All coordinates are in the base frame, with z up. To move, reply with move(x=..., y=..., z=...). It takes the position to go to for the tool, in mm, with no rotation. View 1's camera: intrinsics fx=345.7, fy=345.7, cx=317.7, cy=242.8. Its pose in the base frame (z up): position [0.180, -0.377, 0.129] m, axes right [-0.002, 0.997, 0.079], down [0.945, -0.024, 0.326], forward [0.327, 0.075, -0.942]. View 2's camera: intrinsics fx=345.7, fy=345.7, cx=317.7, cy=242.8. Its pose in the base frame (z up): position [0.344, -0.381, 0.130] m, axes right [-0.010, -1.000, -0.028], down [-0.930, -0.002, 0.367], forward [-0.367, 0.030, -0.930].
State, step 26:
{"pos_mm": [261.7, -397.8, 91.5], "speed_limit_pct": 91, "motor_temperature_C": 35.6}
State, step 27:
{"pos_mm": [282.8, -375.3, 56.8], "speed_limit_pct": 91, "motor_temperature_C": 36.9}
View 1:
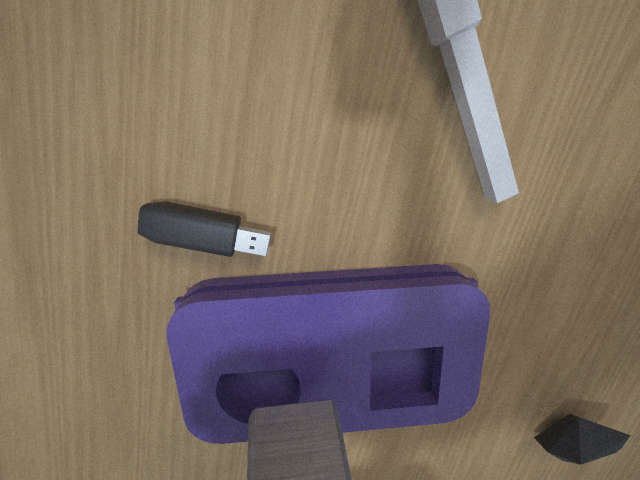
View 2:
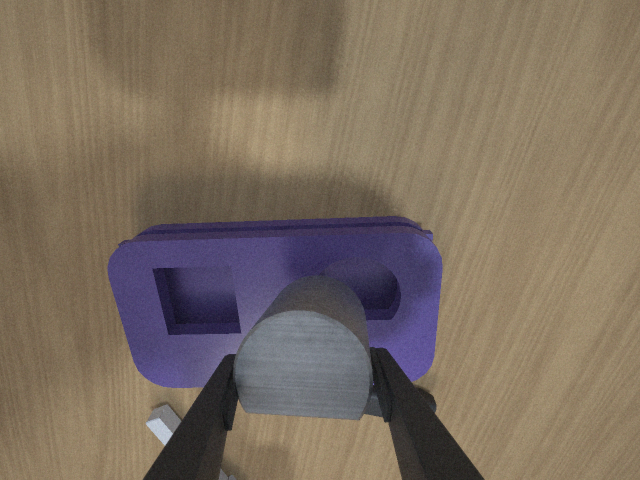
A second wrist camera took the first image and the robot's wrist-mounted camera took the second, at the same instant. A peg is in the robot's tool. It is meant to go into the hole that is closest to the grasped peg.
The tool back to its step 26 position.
move(x=261.7, y=-397.8, z=91.5)
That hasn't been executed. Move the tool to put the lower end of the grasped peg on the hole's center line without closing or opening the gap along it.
move(x=283.6, y=-388.7, z=56.8)
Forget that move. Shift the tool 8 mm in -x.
move(x=274.8, y=-375.3, z=56.8)
